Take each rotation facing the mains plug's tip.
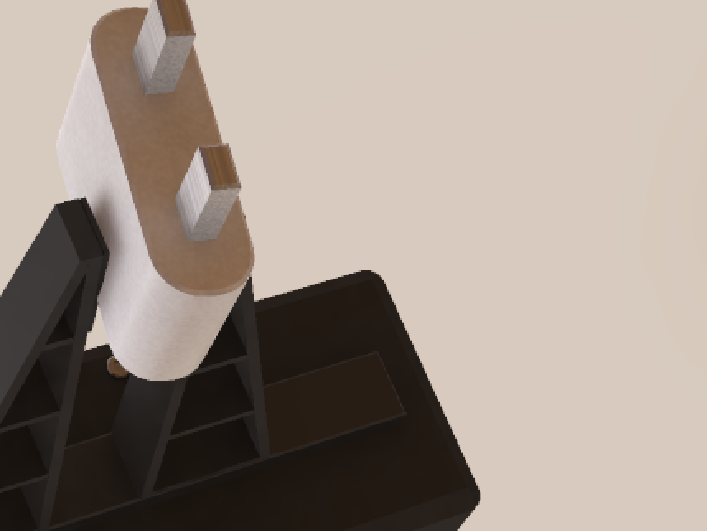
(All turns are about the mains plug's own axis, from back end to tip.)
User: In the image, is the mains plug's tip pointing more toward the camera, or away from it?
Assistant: toward
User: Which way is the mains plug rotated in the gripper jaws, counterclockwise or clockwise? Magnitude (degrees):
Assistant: clockwise, 7°
